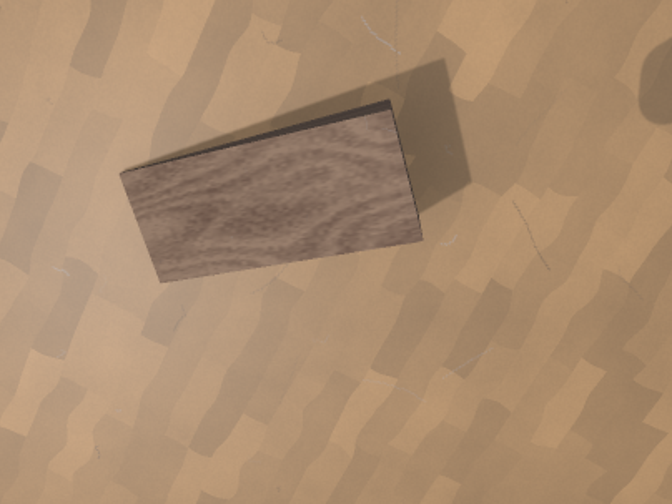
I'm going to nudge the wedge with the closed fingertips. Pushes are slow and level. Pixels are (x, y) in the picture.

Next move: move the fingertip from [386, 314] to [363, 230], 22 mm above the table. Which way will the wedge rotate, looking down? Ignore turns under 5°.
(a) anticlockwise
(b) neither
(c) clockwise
a
